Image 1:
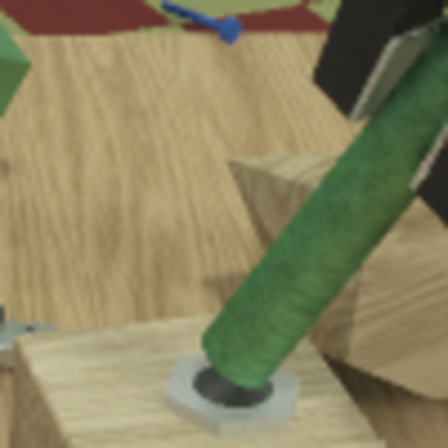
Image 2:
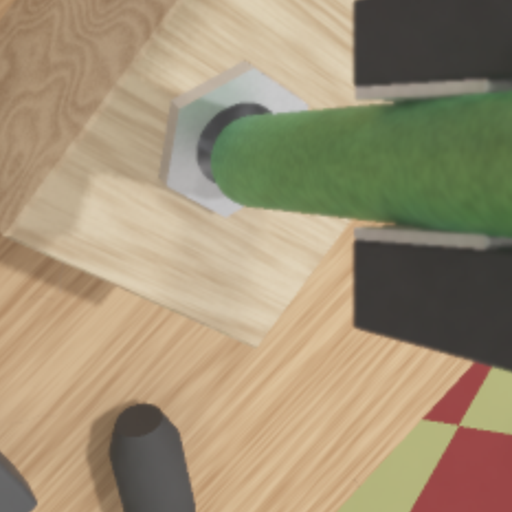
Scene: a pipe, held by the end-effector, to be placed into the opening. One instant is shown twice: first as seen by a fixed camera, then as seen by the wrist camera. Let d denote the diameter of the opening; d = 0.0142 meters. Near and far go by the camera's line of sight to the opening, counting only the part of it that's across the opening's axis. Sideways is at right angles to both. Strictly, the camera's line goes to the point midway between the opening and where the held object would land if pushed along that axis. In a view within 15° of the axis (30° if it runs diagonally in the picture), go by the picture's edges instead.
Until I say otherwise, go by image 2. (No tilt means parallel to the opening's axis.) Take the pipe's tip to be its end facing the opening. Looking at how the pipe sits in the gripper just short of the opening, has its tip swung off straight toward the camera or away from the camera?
Its tip has swung 25° away from the camera.

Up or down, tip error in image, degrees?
Down 12°
